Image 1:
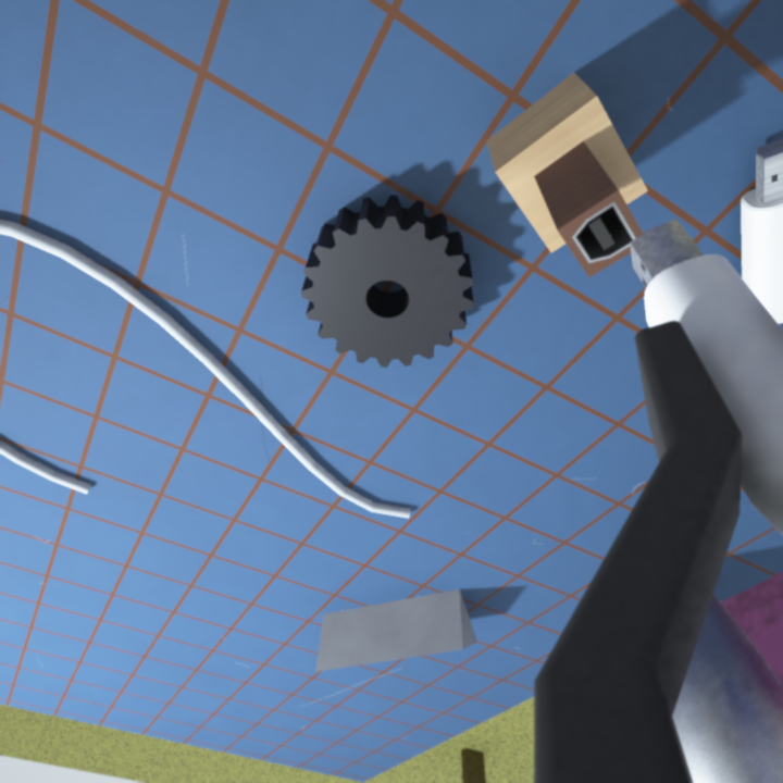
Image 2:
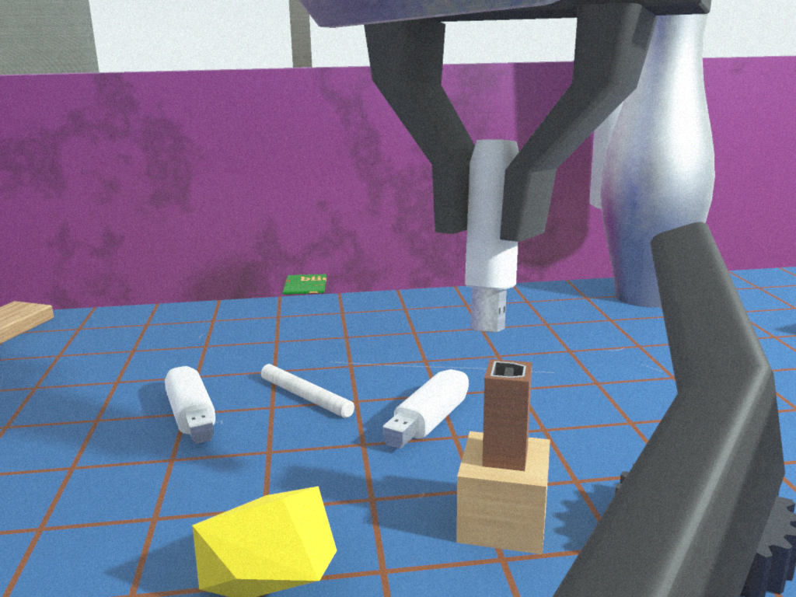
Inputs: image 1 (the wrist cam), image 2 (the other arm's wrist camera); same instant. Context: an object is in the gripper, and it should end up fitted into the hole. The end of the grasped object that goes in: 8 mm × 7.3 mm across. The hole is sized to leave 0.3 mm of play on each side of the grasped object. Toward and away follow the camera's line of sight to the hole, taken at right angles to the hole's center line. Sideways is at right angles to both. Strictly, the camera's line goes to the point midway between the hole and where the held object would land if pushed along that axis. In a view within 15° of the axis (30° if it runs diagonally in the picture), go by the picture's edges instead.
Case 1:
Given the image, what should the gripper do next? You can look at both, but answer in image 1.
Swing the object's tail end 12° nearer to the camera, pivoting on its tip. Turn it 16° anticlockwise, as seen from its tail end. Shift the object 5.9 mm to the left. Then guide it straight in.
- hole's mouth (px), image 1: (603, 236)
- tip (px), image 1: (653, 245)
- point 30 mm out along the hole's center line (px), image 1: (654, 327)
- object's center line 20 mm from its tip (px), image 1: (709, 328)
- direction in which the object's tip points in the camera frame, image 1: [-0.09, -0.76, 0.65]
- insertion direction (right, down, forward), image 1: [0.04, -0.65, 0.76]
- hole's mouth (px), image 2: (508, 369)
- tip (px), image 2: (488, 329)
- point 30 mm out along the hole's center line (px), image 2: (512, 266)
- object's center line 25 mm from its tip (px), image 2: (492, 238)
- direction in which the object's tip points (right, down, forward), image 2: [-0.03, 0.99, 0.14]
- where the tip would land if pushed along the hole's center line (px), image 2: (487, 368)
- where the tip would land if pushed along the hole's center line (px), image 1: (632, 216)

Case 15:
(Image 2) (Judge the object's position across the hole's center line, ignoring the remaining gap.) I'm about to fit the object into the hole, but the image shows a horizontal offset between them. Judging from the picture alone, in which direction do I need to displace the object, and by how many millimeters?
Right, 5.9 mm.

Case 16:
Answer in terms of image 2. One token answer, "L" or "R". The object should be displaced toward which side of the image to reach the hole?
R
